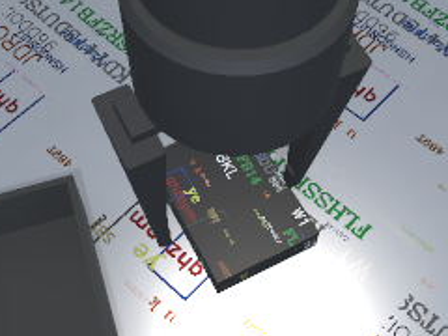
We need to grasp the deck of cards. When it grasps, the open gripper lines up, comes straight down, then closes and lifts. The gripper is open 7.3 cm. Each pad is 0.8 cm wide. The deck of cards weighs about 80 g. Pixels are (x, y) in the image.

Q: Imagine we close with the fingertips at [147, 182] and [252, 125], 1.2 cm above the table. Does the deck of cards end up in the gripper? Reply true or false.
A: true
